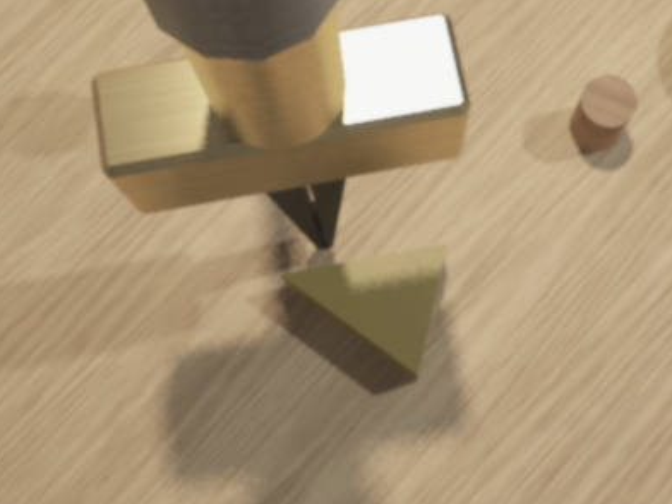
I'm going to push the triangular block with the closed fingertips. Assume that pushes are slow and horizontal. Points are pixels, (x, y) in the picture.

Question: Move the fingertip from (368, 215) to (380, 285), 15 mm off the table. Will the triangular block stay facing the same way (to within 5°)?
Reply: Yes.
